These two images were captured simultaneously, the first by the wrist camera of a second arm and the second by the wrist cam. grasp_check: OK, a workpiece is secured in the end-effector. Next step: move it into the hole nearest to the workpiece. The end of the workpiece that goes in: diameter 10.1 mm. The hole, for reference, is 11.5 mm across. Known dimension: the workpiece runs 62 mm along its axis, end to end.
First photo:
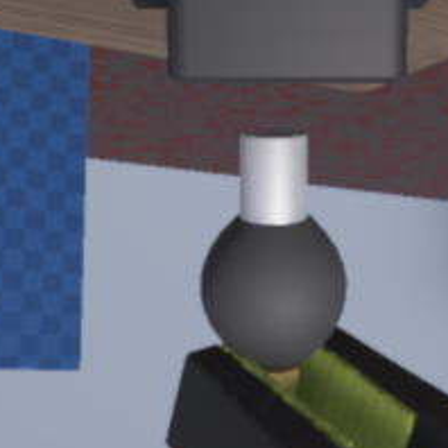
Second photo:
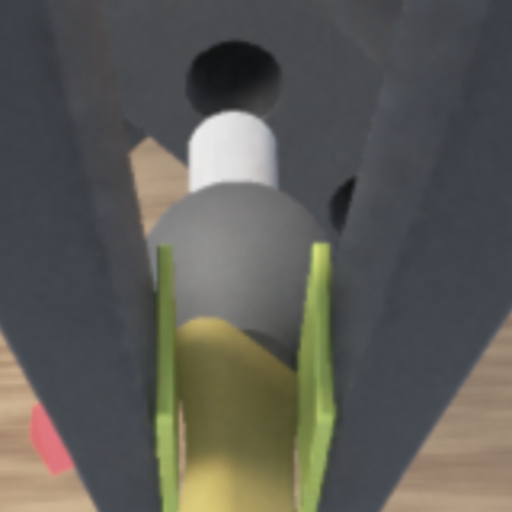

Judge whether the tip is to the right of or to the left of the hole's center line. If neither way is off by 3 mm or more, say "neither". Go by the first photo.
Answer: neither
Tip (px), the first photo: (273,133)
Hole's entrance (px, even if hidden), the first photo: (274,58)
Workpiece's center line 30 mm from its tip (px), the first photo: (273,326)
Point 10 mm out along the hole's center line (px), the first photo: (274,125)
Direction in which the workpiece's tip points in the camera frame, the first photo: [0.00, -0.99, -0.14]
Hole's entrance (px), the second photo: (234,85)
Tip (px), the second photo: (233,148)
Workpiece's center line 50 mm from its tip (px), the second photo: (240,486)
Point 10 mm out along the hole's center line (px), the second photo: (236,141)
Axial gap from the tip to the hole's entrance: 11.3 mm
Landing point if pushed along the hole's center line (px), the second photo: (231,84)
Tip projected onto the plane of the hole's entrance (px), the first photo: (273,58)
